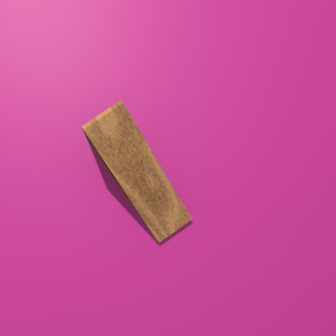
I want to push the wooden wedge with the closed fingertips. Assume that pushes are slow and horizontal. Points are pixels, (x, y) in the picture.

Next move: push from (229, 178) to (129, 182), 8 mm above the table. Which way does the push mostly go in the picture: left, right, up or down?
left

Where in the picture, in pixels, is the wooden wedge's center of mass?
(129, 163)

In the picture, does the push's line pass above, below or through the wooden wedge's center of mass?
Below it

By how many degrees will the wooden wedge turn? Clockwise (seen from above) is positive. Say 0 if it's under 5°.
25
